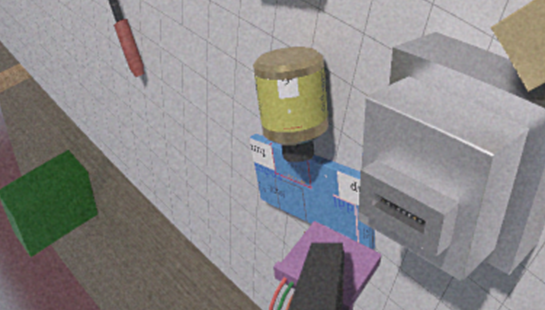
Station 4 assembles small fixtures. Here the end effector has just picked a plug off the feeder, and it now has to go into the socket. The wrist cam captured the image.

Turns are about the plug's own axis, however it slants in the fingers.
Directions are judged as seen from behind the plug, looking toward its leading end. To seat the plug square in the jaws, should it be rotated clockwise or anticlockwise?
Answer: anticlockwise
